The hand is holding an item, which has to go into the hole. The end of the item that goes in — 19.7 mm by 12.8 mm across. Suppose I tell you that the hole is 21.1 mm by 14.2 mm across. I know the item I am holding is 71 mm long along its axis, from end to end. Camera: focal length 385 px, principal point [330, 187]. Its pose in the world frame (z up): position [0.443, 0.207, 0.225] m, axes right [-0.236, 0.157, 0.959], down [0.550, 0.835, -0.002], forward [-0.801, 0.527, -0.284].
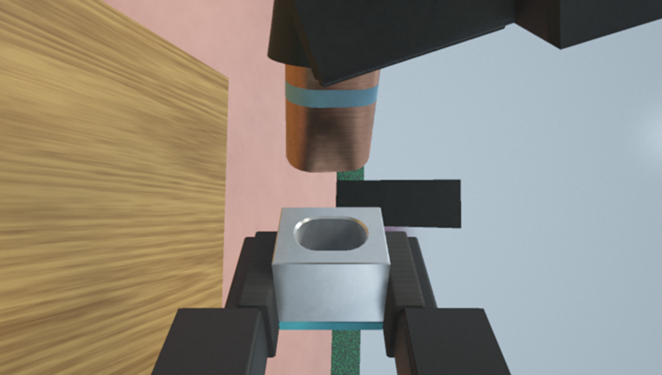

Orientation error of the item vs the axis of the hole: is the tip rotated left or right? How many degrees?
Left, 3°
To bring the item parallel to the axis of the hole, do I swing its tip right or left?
Right
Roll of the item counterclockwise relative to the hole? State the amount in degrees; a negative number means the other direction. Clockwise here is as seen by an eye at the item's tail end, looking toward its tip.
10
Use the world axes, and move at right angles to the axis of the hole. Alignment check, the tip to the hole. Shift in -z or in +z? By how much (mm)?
-z, 0.9 mm
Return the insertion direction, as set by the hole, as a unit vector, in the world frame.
[0.00, 0.99, -0.16]
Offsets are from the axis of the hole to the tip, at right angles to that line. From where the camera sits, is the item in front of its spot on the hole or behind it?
in front
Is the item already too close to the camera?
Yes
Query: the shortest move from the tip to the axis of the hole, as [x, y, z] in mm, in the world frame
[-7.0, -0.1, -0.9]
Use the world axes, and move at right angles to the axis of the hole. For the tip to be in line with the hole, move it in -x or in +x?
-x
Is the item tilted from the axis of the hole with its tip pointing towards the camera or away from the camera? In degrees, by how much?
0°
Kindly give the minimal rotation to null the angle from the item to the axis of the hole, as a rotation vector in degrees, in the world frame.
[3, 0, 1]
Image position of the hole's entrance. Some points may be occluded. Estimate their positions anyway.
[331, 232]
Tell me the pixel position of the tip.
[327, 158]
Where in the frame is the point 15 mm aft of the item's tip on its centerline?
[331, 97]
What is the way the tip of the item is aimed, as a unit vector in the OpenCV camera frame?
[-0.06, 0.83, 0.56]
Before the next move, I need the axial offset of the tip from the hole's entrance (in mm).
29.2 mm
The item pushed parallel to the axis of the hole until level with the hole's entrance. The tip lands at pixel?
[328, 249]
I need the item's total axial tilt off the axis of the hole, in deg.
3°
